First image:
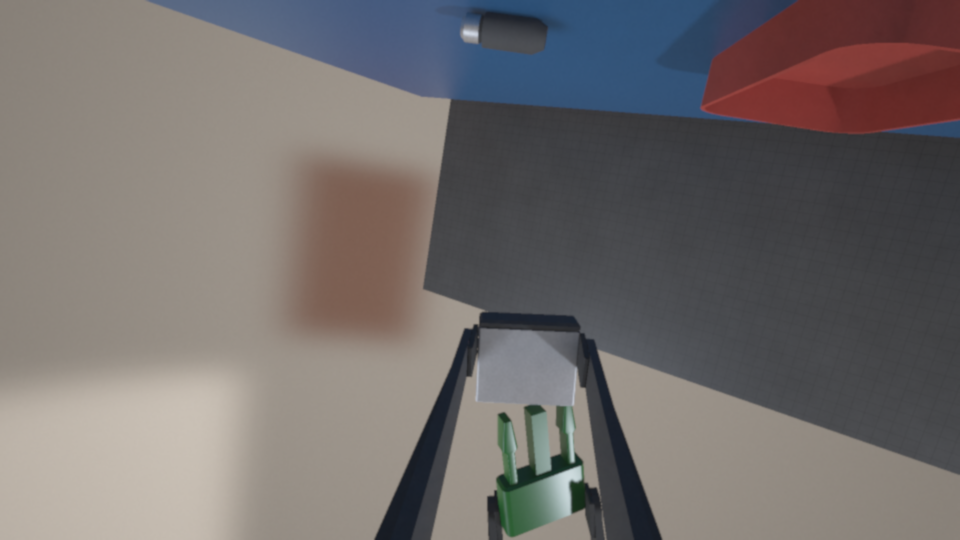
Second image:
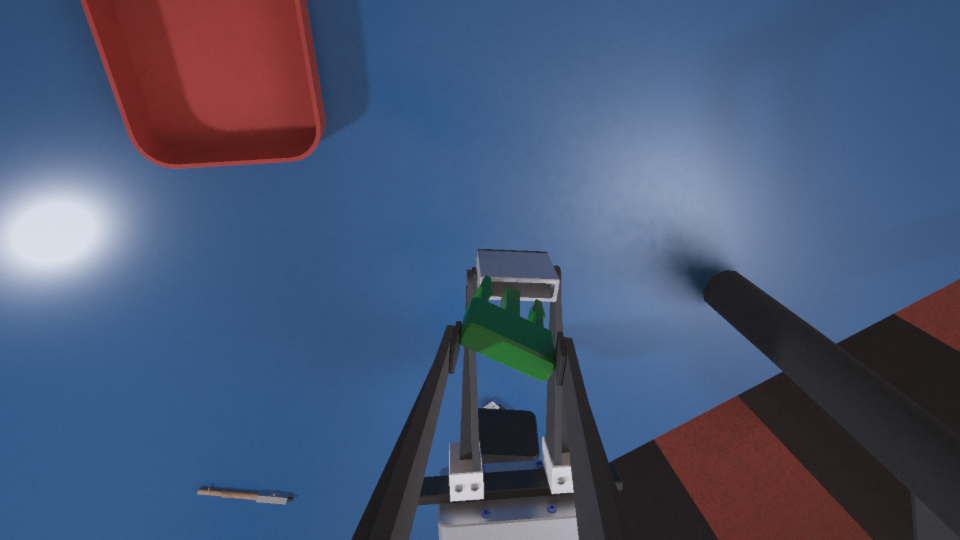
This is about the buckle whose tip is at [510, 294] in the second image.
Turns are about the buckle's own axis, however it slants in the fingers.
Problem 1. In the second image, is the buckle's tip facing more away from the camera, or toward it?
away

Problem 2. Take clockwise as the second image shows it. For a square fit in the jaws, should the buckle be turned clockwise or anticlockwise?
anticlockwise

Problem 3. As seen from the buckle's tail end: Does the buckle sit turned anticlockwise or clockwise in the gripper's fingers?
clockwise
